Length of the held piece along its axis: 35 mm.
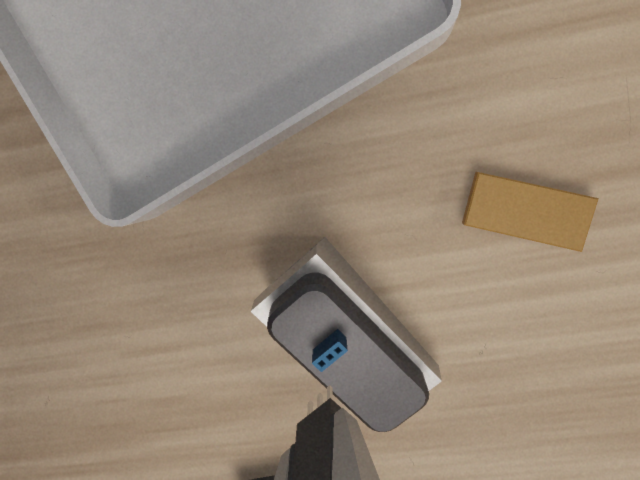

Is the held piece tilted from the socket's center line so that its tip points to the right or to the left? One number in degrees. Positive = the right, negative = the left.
+0.8
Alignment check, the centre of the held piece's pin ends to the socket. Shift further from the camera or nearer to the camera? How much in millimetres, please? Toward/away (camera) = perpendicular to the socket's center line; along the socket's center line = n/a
further, 4 mm
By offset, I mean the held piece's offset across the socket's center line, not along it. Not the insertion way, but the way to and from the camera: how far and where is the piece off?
4 mm too close to the camera
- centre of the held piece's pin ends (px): (320, 395)
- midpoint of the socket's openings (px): (329, 357)
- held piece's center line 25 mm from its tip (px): (318, 466)
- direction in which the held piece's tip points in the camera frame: [0.00, -0.34, 0.94]
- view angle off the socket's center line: 31.3 deg
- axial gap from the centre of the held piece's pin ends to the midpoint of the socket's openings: 26 mm
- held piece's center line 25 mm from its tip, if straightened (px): (319, 464)
